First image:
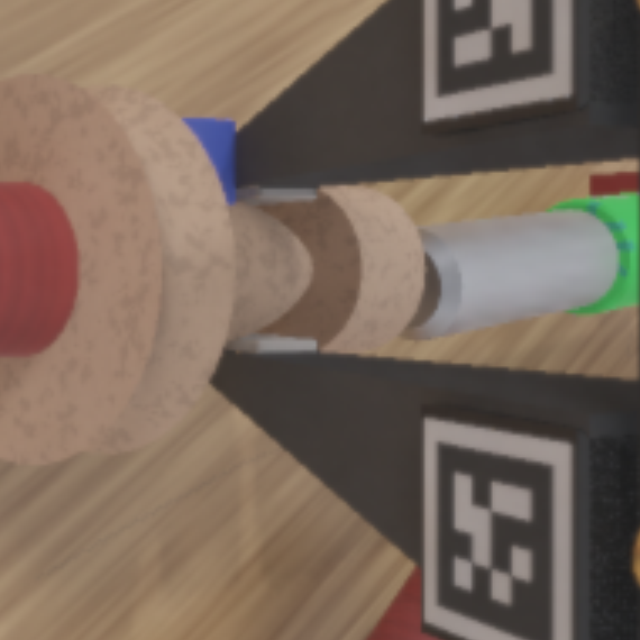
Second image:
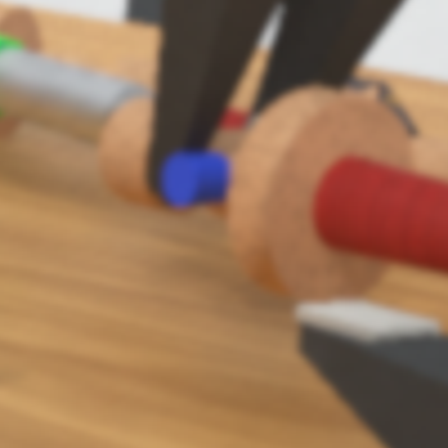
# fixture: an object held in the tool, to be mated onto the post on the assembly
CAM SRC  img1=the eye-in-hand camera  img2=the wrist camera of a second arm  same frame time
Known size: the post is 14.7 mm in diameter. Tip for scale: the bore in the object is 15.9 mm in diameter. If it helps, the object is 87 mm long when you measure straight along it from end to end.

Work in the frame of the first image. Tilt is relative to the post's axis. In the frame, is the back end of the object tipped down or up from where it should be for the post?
up
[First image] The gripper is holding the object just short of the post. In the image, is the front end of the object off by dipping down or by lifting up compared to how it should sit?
down
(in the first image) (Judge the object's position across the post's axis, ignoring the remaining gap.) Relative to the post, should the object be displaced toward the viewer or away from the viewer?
Toward the viewer
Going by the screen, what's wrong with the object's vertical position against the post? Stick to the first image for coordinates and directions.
It's high
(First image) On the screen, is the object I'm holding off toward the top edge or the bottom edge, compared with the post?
top
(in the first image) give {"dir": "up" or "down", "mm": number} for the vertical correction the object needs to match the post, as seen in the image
{"dir": "down", "mm": 3.0}
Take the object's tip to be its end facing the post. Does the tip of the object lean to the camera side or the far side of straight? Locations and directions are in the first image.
It leans to the far side, by 5°.
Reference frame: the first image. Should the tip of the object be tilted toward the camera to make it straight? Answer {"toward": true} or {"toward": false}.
{"toward": true}
